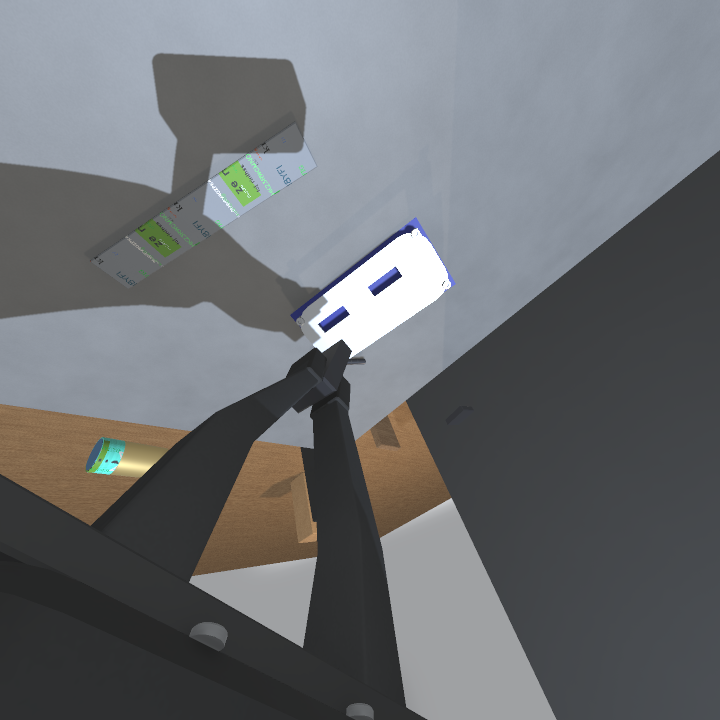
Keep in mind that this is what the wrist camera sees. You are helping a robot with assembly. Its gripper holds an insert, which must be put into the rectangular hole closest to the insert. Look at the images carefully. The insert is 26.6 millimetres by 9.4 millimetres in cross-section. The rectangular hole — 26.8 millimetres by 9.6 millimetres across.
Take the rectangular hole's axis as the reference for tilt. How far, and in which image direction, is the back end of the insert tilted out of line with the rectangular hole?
7° to the left
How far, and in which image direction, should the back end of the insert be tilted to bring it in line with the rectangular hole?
7° to the right
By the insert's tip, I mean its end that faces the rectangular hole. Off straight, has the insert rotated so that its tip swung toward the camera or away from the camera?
Toward the camera
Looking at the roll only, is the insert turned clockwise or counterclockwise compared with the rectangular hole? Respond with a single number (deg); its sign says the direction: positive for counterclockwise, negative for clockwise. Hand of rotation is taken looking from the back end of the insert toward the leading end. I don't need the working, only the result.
2
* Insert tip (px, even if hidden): (330, 355)
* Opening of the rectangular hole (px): (333, 319)
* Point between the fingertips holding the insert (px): (321, 375)
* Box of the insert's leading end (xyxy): [312, 340, 349, 368]
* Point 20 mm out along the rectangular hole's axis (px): (331, 327)
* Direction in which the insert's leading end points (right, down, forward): [0.15, -0.49, 0.86]
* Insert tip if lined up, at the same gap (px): (324, 354)
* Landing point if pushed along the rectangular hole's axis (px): (338, 320)
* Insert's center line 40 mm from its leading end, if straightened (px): (323, 388)
